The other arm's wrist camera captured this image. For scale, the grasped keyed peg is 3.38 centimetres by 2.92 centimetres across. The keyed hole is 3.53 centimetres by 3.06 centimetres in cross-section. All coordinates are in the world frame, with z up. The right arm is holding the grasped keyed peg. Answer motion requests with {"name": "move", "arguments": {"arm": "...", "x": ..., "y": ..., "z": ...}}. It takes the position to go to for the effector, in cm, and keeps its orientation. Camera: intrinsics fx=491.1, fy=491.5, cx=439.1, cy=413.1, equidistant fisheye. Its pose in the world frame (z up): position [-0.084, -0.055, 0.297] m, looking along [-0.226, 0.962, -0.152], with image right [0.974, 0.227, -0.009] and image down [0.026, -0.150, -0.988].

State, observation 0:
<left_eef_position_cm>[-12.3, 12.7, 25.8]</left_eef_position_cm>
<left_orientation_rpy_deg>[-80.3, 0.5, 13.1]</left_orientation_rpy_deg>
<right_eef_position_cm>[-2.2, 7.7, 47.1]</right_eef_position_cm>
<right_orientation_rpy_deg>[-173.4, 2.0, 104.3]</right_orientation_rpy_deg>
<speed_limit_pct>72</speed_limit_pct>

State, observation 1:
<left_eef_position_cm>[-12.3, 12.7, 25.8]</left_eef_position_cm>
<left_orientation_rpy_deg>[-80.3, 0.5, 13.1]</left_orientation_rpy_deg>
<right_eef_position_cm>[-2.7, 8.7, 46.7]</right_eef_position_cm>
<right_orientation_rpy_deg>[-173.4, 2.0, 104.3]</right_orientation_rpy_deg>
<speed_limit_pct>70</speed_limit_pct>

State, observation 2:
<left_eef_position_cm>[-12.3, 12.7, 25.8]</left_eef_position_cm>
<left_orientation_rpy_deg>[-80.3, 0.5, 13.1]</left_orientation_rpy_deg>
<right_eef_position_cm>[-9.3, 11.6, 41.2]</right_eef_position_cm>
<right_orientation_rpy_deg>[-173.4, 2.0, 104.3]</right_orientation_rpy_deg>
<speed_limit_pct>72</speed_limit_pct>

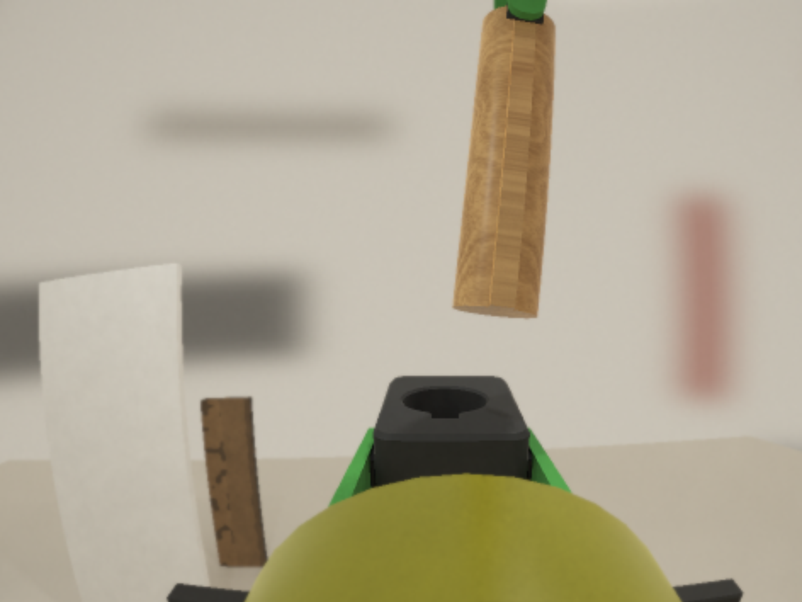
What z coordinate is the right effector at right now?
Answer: 41.2 cm
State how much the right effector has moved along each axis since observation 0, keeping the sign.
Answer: [-7.1, 3.9, -5.9]
